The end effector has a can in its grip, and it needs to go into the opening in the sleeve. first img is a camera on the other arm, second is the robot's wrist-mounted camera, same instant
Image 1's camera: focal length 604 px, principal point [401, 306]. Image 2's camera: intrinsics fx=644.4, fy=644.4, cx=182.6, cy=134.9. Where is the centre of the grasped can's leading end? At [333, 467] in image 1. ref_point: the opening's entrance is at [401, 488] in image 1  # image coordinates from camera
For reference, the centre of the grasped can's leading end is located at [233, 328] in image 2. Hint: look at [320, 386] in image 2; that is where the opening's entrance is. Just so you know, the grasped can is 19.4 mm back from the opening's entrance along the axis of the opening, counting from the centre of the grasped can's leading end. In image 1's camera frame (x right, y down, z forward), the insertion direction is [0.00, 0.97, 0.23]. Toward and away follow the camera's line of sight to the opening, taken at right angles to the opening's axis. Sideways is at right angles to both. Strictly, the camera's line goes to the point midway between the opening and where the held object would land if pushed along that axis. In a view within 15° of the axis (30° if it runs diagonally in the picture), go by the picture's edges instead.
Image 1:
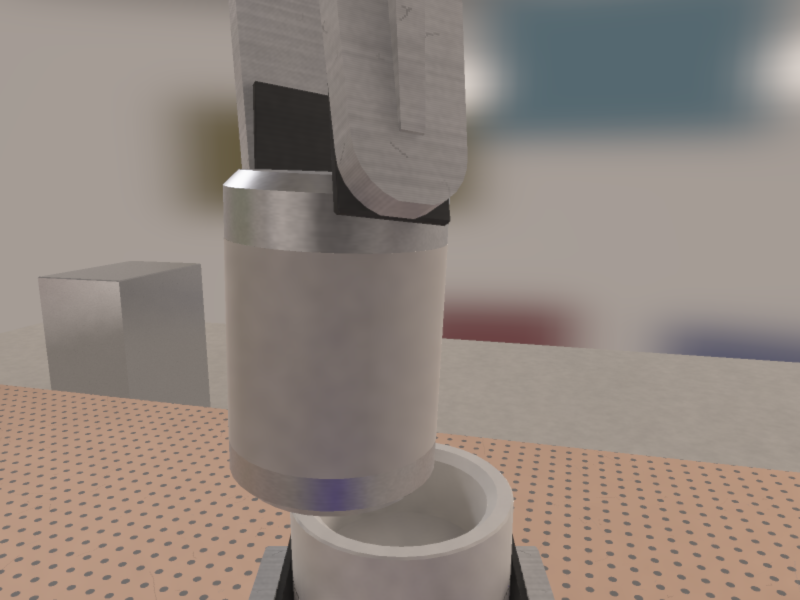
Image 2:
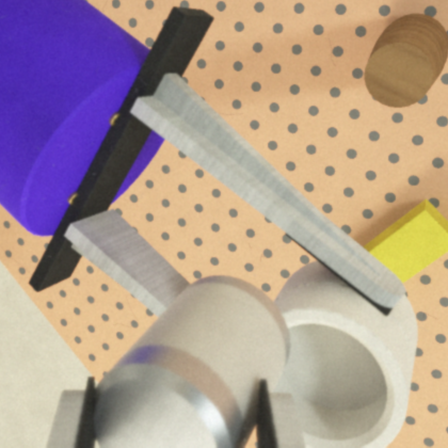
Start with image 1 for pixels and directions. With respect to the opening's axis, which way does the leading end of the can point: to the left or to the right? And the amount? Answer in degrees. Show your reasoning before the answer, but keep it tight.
Leading end at [333, 467]
30 mm back along its center line: [337, 271]
If it were straight, that would be at [328, 271]
The difference has a component of 9.2 px to the right
At about 7.2 px/mm, that's 9.2 / 7.2 = 1.3 mm
Its rear end leans asin(1.3 / 30) = 2° that way, so its leading end points to the left
Answer: left, 2 degrees
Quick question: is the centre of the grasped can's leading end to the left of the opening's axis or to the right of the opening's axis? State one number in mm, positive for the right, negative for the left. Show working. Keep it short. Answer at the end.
Leading end at [333, 467], opening at [401, 488]
Gap along the axis ≈ 19.4 mm
Pushed straight in, it lands at [336, 579]
Its miss has a component of 64.8 px to the left
Scale that way ≈ 5.55 px/mm
Offset = 64.8 / 5.55 = 11.7 mm
Answer: -11.7
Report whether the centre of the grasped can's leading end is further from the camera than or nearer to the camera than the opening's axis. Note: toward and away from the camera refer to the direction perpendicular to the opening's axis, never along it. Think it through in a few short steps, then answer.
Image 1: leading end at [333, 467], opening at [401, 488]
Image 2: leading end at [233, 328], opening at [320, 386]
Let g be the gap along the axis, d the offset away from image 1's camera, and s the offset to the right in image 1
s ≈ -11.7 mm
In image 1 it looks 3.0 mm out along the axis: 0.87 g + 0.5 d + 0.03 s = 3.0
In image 2 it looks -23.9 mm across the axis (right is positive): 0.98 d - 0.21 s = -23.9
Solving: g = 19.3 mm, d = -26.9 mm
Answer: nearer
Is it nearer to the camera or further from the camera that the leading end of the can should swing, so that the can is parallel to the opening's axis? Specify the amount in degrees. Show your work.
Leading end at [333, 467]
30 mm back along its center line: [337, 271]
If it were straight, that would be at [328, 271]
The difference has a component of 0.1 px further from the camera
At about 1.31 px/mm, that's 0.1 / 1.31 = 0.1 mm
Its rear end leans asin(0.1 / 30) = 0° that way
Answer: 0 degrees
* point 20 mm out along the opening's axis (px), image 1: [401, 395]
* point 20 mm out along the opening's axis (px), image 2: [303, 430]
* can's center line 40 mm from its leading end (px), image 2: [161, 431]
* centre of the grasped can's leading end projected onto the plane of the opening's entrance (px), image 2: [256, 295]
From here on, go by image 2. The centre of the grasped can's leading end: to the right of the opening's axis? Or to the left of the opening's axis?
left
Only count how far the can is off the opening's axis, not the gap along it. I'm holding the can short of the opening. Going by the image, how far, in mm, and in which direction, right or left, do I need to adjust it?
25.8 mm, right
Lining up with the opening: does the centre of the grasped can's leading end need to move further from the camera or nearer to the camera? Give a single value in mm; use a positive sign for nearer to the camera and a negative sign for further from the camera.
-14.1
